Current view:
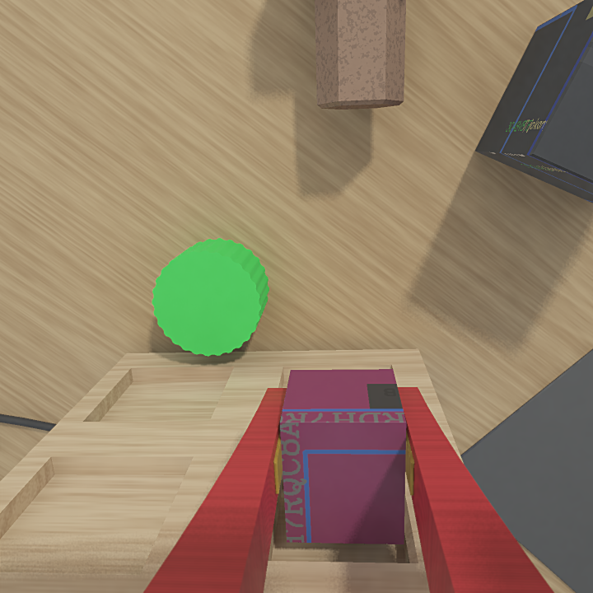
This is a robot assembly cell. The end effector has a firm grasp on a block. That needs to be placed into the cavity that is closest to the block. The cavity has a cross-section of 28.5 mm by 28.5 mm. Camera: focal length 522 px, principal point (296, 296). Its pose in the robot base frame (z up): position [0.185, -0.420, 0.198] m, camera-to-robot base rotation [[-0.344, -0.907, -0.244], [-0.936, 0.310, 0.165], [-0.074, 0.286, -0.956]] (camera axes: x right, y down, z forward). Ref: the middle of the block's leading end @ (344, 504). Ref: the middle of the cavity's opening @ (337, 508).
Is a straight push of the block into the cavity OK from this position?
Yes. It's lined up and straight, so guide it straight in.

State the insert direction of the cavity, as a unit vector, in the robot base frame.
[-0.95, 0.30, 0.00]

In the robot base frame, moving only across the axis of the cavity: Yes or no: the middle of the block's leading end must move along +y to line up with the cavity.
yes

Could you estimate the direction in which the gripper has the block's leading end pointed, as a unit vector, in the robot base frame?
[-0.95, 0.30, 0.00]
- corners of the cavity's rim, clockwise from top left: (281, 470), (394, 470), (410, 557), (266, 555)
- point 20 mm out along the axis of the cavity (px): (335, 429)
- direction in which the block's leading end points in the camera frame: [0.04, 0.96, 0.28]
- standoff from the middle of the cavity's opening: 1.8 mm
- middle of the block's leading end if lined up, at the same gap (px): (337, 501)
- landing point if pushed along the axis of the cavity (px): (344, 511)
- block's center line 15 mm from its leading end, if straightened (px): (342, 445)
